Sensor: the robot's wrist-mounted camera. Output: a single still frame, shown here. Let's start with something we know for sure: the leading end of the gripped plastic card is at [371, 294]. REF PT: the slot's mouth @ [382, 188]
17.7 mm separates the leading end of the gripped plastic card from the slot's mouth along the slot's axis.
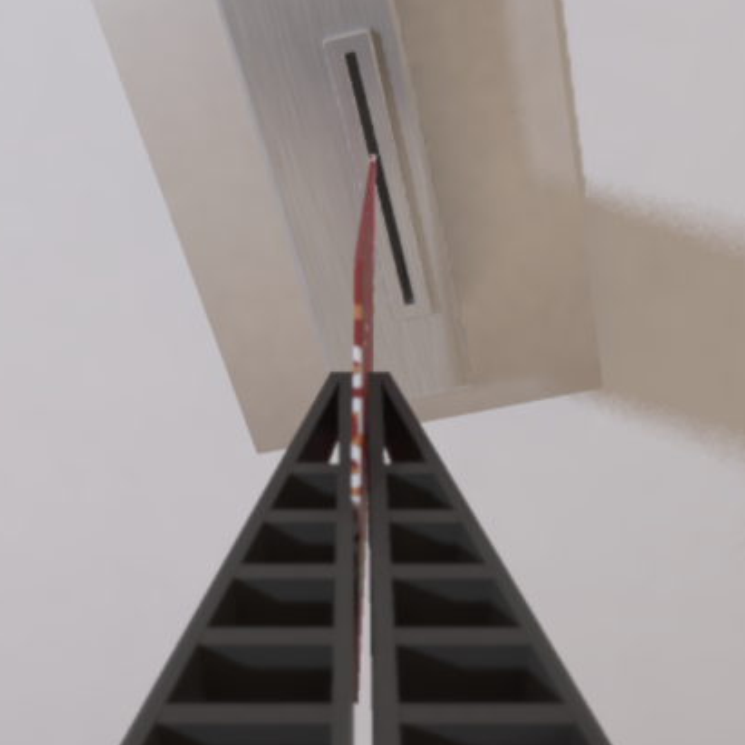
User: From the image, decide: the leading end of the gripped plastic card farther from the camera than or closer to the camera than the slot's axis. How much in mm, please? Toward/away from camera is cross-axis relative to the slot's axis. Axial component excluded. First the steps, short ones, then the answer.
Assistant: Tip at [371, 294], slot at [382, 188]
Gap along the axis ≈ 17.7 mm
Pushed straight in, it lands at [370, 255]
Its miss has a component of 67.1 px farther from the camera
Scale that way ≈ 4.48 px/mm
Offset = 67.1 / 4.48 = 15.0 mm
So: farther, 15.0 mm
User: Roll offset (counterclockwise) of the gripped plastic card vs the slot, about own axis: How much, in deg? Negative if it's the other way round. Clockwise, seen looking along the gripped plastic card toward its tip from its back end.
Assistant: -14
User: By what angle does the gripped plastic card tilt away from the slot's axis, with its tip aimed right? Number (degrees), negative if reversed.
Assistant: 1
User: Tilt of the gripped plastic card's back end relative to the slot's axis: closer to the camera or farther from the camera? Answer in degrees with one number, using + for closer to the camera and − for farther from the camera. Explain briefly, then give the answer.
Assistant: If it were straight, the gripped plastic card would be seen about 28° from end-on
It's seen about 15° from end-on
Its back end leans 28 - 15 = 13° closer to the camera, so its tip points farther from the camera
So: 13
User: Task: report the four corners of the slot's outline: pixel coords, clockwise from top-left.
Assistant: [344, 55], [355, 52], [415, 303], [404, 305]
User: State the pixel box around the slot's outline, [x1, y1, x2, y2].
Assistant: [344, 52, 415, 305]
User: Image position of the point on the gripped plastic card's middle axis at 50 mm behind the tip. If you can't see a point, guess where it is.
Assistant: [365, 385]
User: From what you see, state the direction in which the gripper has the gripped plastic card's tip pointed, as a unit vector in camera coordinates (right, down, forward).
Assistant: [0.04, -0.32, 0.95]
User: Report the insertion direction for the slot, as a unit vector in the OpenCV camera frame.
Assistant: [0.01, -0.51, 0.86]
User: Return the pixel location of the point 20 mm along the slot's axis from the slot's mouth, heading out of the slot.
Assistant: [384, 228]
